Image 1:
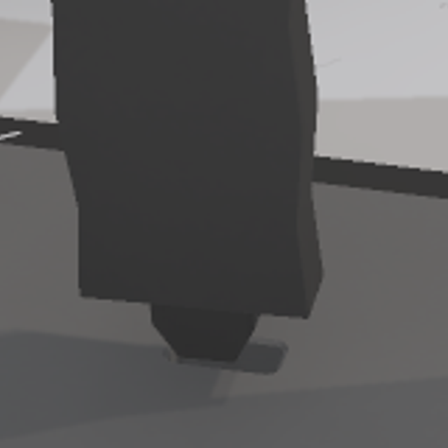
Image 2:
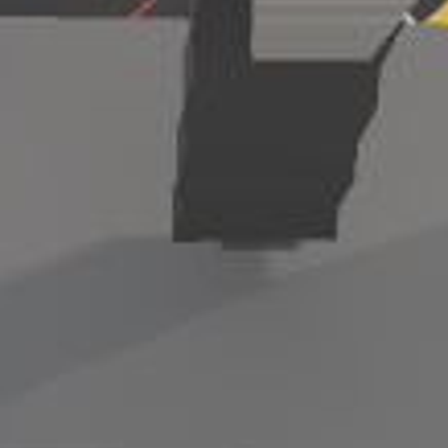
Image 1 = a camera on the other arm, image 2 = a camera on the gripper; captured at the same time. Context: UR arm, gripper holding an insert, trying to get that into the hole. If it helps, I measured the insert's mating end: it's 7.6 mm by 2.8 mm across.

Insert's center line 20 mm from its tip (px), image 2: (264, 160)
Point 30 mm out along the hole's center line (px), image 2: (294, 110)
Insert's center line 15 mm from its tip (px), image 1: (195, 183)
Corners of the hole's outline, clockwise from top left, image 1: (178, 329), (285, 343), (274, 372), (164, 358)
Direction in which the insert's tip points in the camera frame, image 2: [0.03, 0.23, 0.97]
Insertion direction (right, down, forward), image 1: [-0.07, 0.83, 0.56]
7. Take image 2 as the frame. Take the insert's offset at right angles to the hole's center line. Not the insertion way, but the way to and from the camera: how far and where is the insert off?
1.0 mm too close to the camera
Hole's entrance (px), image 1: (225, 351)
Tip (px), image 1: (208, 353)
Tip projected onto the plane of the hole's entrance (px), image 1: (208, 355)
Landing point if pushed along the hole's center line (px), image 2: (249, 239)
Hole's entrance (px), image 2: (259, 232)
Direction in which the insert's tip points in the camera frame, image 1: [-0.05, 0.83, 0.55]
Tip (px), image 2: (249, 238)
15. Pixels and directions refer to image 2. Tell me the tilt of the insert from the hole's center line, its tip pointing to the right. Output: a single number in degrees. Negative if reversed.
+2
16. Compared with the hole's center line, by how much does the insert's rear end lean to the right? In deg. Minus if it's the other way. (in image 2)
-2
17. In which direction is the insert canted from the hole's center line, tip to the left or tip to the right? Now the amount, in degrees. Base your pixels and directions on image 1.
1° right
